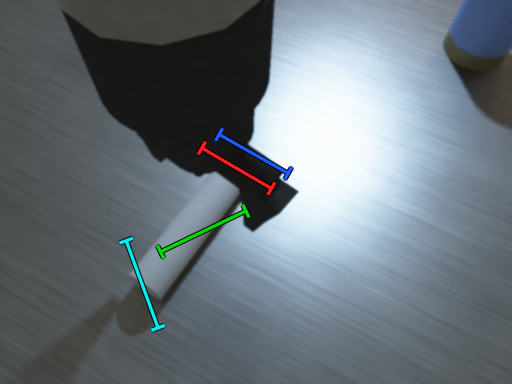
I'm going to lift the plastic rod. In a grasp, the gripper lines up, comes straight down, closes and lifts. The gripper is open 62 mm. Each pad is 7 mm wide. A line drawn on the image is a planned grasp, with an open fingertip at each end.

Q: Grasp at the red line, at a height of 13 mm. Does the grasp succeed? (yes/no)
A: yes
